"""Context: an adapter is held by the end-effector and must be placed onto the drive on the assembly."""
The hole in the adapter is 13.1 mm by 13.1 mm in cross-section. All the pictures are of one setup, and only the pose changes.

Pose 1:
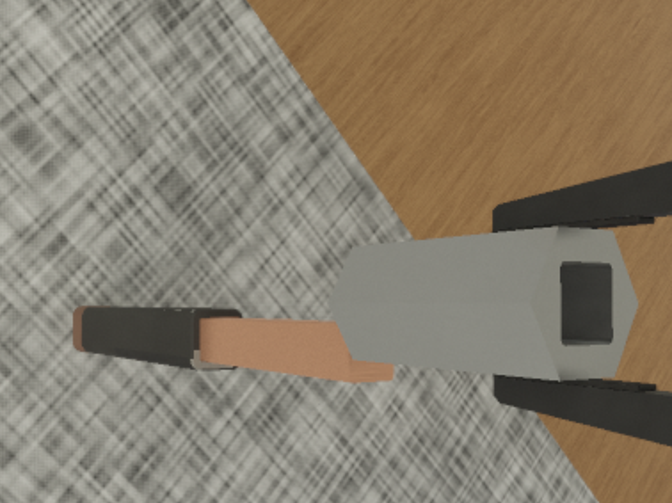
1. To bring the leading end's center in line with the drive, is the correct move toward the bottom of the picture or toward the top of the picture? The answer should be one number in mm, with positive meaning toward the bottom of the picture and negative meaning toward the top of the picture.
10.6
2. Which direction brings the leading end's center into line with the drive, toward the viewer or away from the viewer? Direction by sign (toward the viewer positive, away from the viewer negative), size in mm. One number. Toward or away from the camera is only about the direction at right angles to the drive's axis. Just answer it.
-0.9

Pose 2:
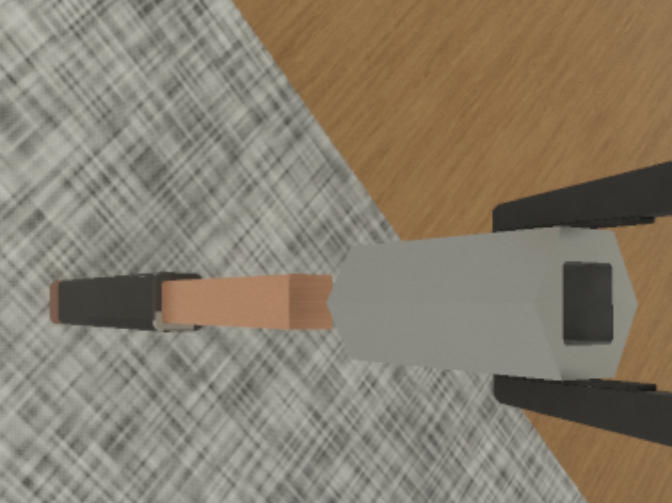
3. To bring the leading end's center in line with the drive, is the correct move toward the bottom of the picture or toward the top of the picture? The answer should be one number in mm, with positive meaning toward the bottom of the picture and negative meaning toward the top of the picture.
-0.3
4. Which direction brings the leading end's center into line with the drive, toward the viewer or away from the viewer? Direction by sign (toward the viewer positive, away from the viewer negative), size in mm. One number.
4.6

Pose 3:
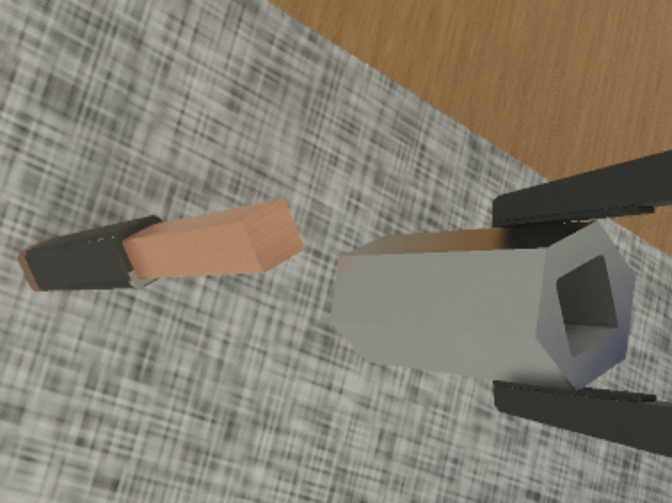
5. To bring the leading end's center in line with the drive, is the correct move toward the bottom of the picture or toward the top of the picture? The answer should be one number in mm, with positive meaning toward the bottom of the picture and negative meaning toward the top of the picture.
-14.9
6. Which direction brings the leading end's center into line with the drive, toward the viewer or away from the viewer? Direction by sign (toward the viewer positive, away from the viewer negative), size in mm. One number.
16.2

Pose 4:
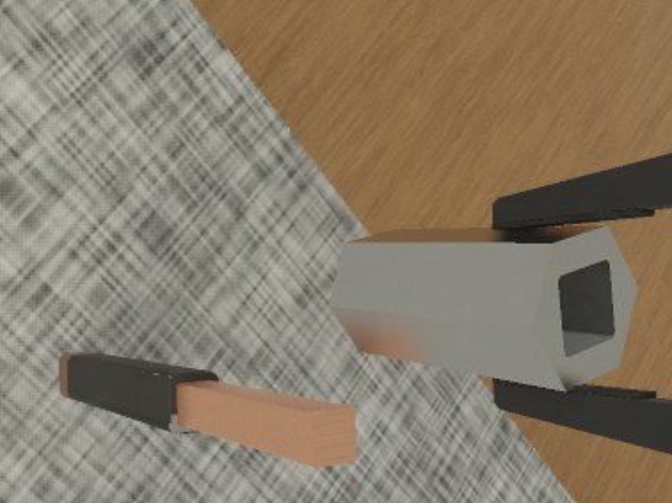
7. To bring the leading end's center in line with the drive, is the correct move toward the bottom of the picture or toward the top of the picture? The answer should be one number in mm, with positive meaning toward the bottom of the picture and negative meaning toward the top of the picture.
32.9

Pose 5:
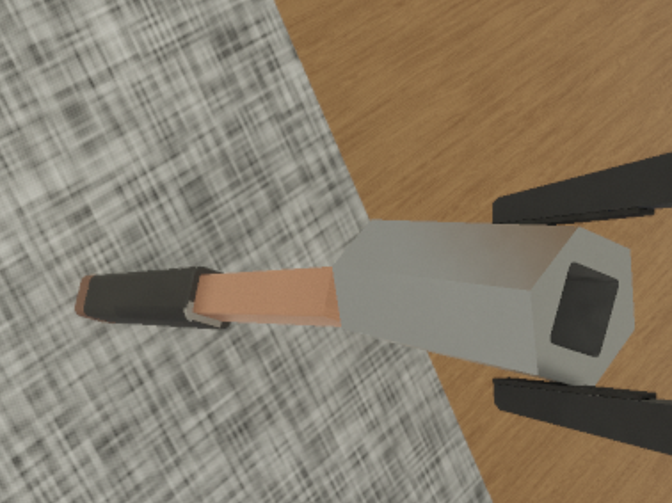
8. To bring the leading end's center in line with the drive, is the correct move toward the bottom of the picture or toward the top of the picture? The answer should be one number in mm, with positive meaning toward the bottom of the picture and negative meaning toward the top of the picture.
3.4
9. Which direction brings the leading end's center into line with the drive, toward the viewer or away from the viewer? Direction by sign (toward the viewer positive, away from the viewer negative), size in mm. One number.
-9.5

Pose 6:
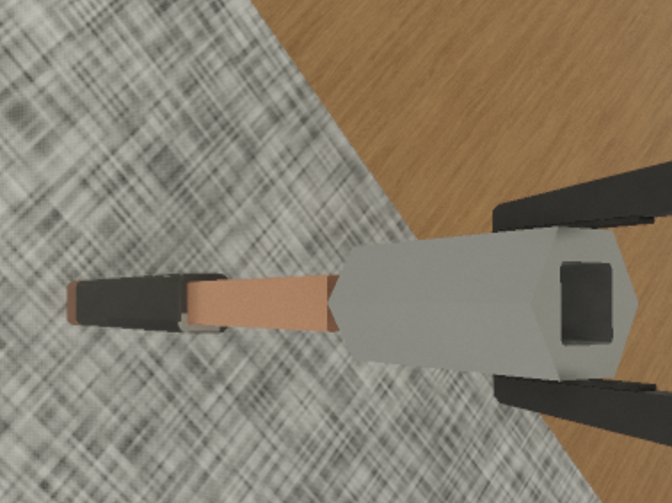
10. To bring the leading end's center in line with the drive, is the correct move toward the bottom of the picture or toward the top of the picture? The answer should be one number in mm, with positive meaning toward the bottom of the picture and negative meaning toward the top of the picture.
0.0
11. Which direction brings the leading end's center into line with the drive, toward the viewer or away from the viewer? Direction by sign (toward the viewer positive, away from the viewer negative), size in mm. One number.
0.0

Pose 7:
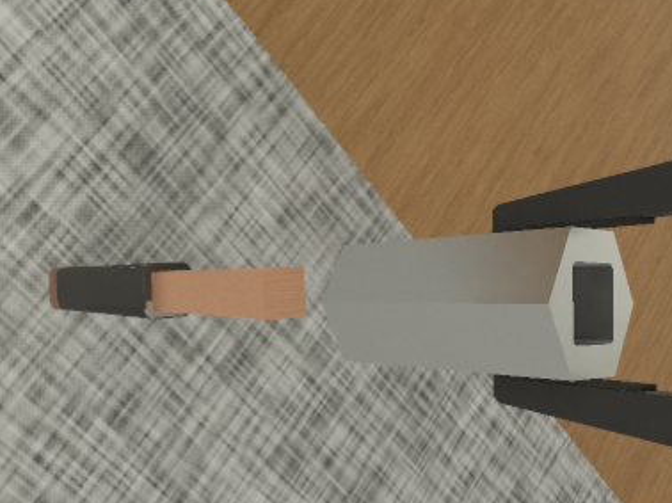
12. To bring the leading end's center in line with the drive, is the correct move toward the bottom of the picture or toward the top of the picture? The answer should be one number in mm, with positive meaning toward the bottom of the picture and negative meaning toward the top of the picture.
-1.6
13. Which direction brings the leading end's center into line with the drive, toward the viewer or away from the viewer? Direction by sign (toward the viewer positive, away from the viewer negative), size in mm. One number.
-1.7
